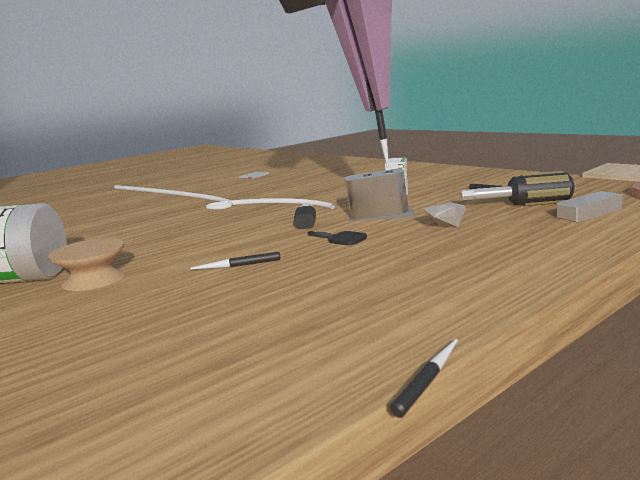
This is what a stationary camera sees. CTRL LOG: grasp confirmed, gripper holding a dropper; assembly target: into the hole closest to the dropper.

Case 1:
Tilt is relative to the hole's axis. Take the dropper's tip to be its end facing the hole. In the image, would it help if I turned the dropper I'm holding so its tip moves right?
No
